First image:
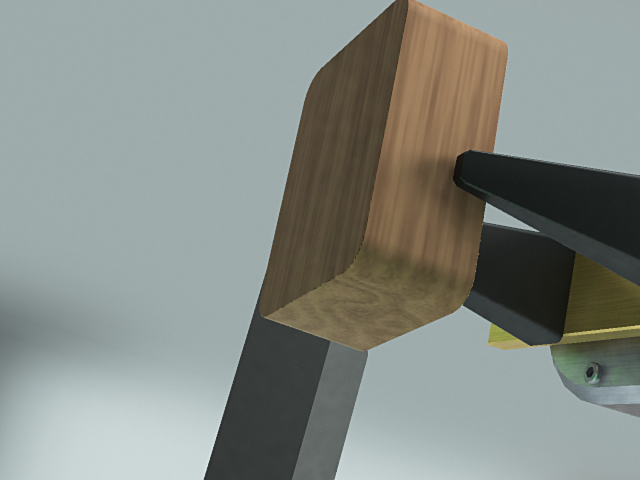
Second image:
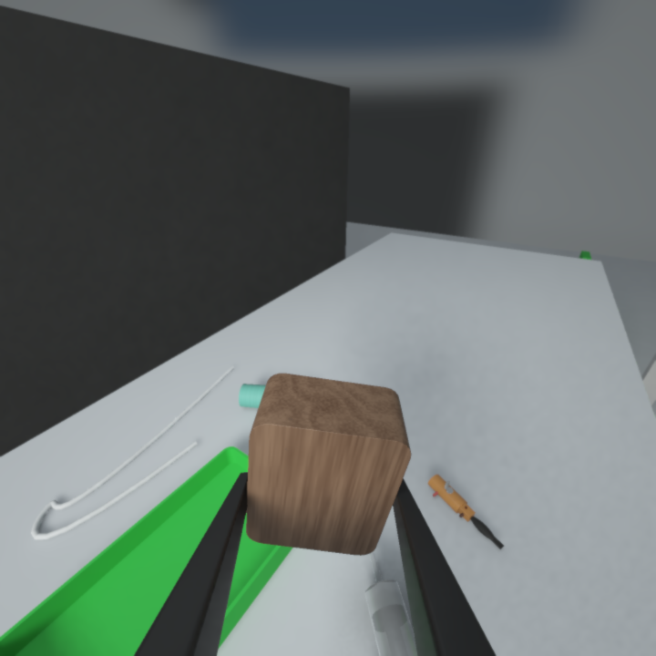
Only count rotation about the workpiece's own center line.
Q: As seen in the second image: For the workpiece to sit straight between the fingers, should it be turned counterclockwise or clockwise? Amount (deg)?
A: 8 degrees counterclockwise
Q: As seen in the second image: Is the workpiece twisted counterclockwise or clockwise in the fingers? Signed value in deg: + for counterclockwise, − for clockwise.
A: -8
